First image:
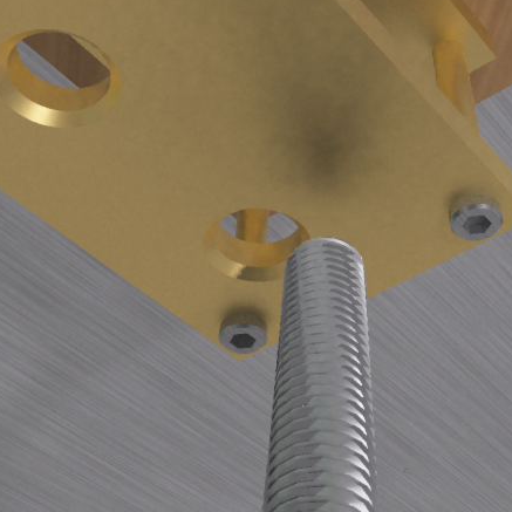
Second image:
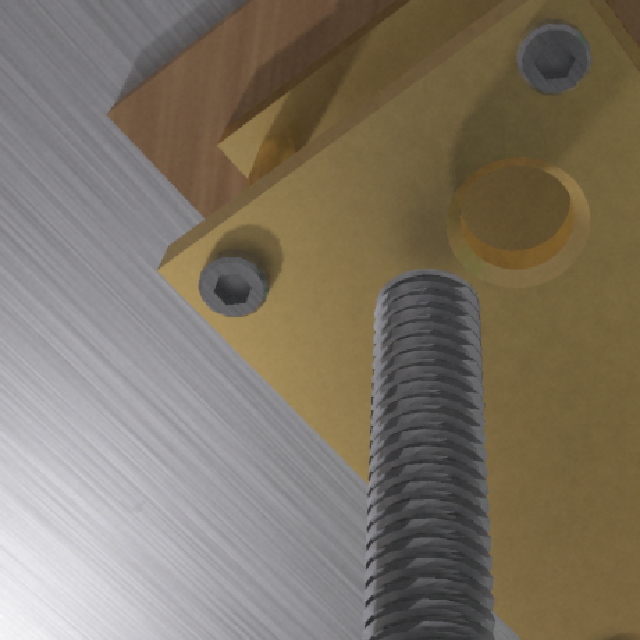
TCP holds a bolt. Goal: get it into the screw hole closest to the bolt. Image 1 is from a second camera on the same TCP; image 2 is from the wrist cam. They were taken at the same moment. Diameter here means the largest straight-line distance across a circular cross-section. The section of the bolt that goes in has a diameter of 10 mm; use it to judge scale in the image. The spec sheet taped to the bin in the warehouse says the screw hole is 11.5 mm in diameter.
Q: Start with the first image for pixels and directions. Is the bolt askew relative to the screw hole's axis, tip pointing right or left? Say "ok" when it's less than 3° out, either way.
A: ok
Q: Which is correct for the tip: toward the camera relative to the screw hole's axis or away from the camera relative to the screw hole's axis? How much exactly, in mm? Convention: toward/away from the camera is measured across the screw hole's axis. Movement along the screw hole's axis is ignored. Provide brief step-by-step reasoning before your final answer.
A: The first image: tip at (325, 270), screw hole at (257, 246)
The second image: tip at (427, 301), screw hole at (518, 224)
Let g be the gap along the axis, d the offset away from the first image's camera, and s the offset to the right in the first image
s ≈ 8.7 mm
In the first image it looks 2.4 mm out along the axis: 0.75 g + 0.66 d - 0.03 s = 2.4
In the second image it looks 5.9 mm out along the axis: 0.43 g - 0.88 d - 0.19 s = 5.9
Solving: g = 7.8 mm, d = -4.8 mm
Answer: Toward, 4.8 mm
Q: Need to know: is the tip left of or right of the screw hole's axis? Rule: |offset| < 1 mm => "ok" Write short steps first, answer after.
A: Tip at (325, 270), screw hole at (257, 246)
Gap along the axis ≈ 7.7 mm
Pushed straight in, it lands at (325, 223)
Its miss has a component of 67.0 px right
Scale that way ≈ 7.74 px/mm
Offset = 67.0 / 7.74 = 8.7 mm
Answer: Right
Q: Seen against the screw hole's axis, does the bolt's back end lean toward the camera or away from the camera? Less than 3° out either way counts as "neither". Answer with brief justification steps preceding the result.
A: If it were straight, the bolt would be seen about 50° from end-on
It's seen about 31° from end-on
Its back end leans 50 - 31 = 19° toward the camera, so its tip points away from the camera
Answer: Toward
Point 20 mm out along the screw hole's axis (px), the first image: (247, 379)
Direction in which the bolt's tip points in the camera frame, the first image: [-0.03, -0.32, 0.95]
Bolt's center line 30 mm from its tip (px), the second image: (428, 601)
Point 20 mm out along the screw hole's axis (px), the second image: (533, 327)
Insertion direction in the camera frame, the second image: [-0.04, -0.42, 0.91]
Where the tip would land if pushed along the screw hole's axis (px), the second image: (428, 263)
